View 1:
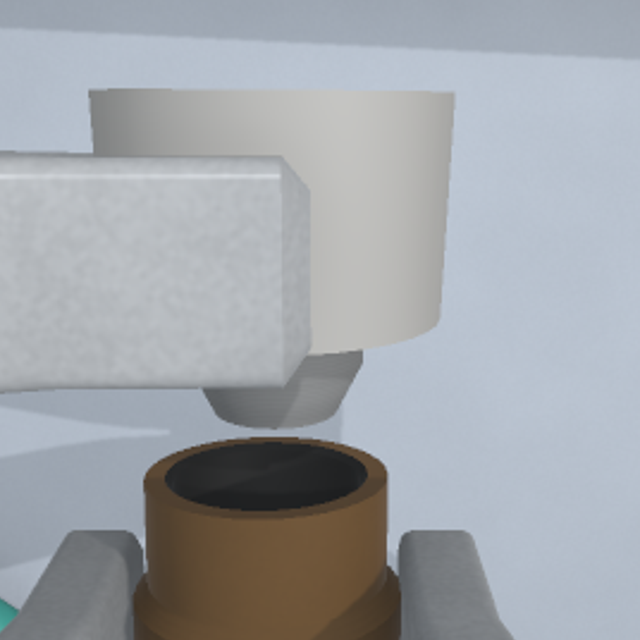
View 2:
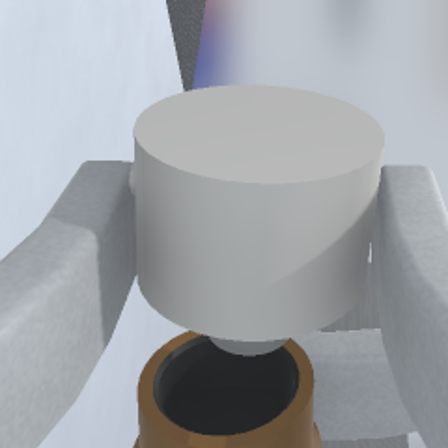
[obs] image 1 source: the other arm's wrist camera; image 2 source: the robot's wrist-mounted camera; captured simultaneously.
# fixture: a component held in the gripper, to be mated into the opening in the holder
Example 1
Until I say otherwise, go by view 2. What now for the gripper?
Tilt the component's tail end 3° left, pivoting on its tip. Shift the component 3 mm left. Then slide it straight in.
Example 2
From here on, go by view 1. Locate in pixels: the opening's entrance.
[266, 472]
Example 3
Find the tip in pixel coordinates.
[275, 408]
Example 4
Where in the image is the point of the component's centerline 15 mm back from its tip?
[274, 255]
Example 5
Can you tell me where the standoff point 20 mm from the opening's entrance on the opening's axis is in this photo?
[264, 277]
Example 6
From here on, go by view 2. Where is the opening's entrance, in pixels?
[227, 378]
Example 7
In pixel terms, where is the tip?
[249, 326]
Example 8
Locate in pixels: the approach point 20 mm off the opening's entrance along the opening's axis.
[225, 251]
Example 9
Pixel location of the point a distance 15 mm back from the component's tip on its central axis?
[255, 229]
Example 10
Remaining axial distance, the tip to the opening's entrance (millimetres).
8 mm
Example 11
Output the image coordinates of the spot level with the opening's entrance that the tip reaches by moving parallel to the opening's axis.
[249, 373]
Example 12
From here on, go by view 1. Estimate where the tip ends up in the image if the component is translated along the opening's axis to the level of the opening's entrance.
[276, 483]
